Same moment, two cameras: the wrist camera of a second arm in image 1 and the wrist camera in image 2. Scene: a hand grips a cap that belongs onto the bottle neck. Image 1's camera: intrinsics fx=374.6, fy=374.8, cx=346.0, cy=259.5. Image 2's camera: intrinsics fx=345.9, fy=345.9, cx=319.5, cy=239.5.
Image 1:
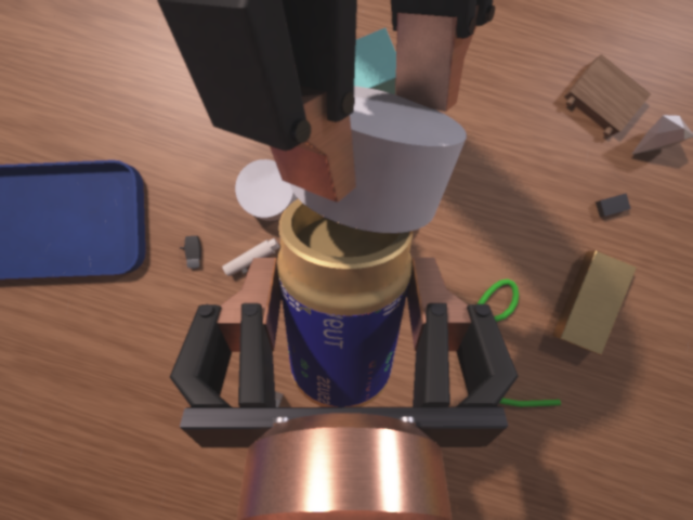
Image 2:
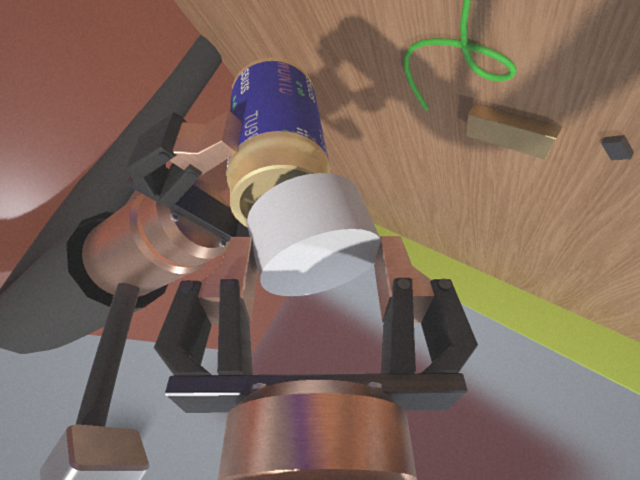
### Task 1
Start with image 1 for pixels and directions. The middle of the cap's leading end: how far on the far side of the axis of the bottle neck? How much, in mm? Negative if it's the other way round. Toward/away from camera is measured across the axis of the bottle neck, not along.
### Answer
9.0
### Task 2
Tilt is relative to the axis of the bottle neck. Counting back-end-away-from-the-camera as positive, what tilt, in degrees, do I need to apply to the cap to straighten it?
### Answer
-5 degrees
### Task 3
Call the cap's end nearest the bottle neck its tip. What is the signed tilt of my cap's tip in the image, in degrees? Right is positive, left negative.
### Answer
-10°
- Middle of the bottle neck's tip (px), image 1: (346, 220)
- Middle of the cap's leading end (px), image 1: (363, 190)
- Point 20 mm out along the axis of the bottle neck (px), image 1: (348, 170)
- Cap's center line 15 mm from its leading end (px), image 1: (373, 152)
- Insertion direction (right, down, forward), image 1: [-0.03, 0.74, 0.67]
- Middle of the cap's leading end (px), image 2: (305, 214)
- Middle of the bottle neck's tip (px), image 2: (281, 205)
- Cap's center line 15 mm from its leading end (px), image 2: (314, 240)
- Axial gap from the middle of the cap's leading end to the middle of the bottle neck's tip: 7.3 mm
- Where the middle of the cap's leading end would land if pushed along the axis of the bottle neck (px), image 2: (303, 202)
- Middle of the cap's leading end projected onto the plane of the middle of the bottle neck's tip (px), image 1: (362, 207)
